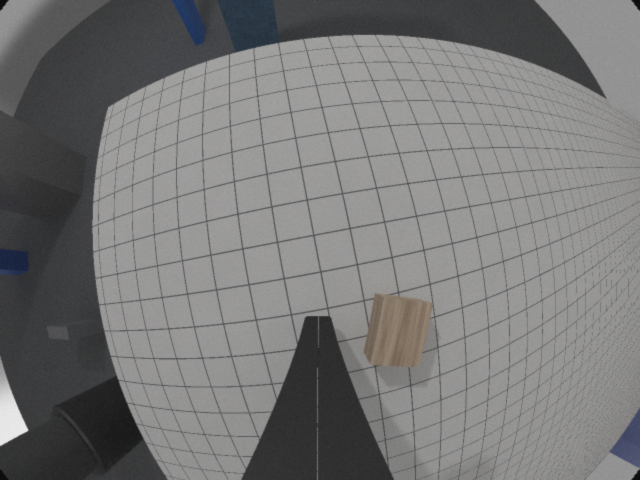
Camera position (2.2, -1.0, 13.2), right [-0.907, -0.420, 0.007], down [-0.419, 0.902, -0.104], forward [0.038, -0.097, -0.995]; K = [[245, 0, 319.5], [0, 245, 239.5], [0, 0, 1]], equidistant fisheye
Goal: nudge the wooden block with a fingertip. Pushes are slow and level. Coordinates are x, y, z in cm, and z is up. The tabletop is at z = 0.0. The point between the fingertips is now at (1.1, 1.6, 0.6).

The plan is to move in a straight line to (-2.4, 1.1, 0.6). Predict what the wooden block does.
It slides, and turns counterclockwise by about 35° (seen from above).

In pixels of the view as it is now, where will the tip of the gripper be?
(381, 335)

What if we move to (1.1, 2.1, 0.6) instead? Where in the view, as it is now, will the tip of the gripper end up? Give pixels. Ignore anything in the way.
(314, 327)

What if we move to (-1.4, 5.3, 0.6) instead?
(331, 392)

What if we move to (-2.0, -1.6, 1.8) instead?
(403, 289)

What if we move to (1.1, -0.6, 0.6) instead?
(336, 280)
